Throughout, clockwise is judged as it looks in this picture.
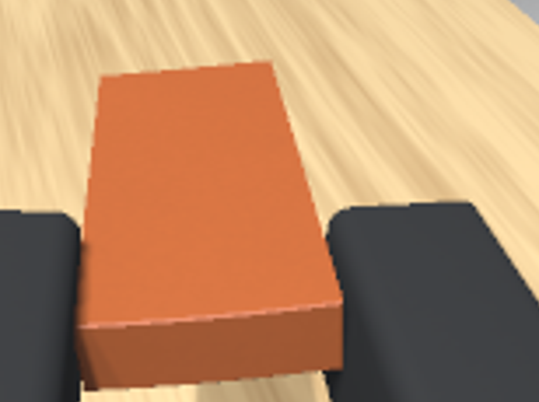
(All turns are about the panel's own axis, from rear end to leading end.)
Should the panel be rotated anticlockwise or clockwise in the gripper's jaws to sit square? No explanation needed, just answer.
clockwise
